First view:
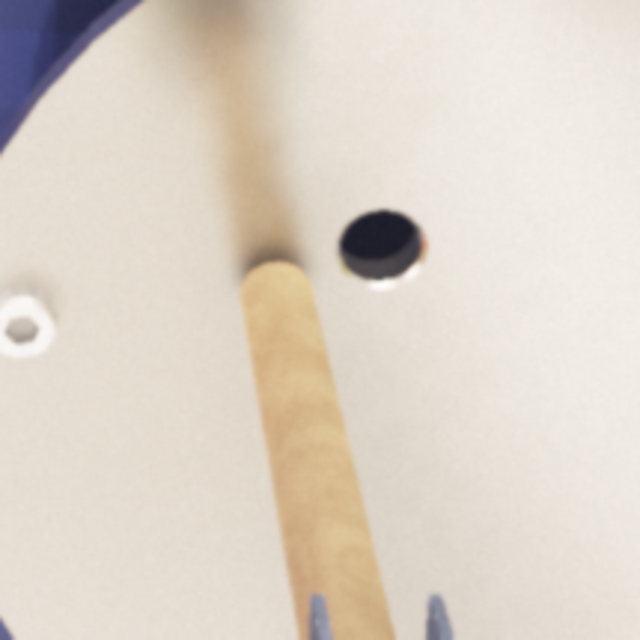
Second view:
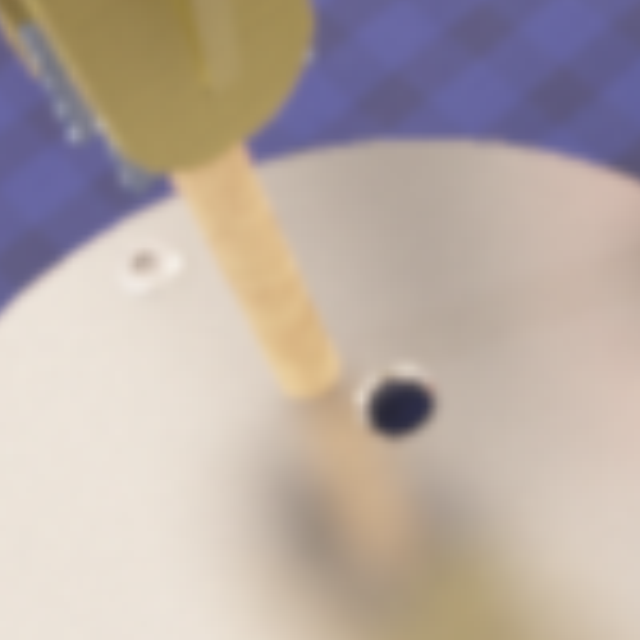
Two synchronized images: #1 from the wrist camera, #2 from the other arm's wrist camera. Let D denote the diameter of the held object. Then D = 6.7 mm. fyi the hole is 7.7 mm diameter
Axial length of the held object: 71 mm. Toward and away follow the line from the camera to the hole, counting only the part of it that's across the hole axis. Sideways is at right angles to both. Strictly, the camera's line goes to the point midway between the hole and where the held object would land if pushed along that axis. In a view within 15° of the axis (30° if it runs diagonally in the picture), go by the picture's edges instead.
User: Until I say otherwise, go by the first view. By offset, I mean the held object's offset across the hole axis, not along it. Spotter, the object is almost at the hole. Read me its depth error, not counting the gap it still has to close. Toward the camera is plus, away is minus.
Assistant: -1 mm
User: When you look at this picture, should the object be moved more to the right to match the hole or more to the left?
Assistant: right
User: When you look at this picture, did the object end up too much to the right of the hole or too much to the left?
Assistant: left
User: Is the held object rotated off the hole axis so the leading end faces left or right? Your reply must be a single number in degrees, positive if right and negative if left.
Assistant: 0
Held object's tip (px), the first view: (276, 293)
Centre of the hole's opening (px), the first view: (381, 249)
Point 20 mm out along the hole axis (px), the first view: (426, 391)
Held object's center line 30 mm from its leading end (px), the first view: (325, 531)
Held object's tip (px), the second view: (307, 369)
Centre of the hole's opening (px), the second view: (398, 403)
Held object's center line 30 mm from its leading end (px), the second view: (236, 221)
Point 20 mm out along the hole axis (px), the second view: (360, 311)
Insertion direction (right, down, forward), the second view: [0.09, 0.54, 0.84]
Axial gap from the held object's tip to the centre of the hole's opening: 1 mm
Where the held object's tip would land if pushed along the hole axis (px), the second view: (310, 374)
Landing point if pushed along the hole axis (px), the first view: (274, 285)
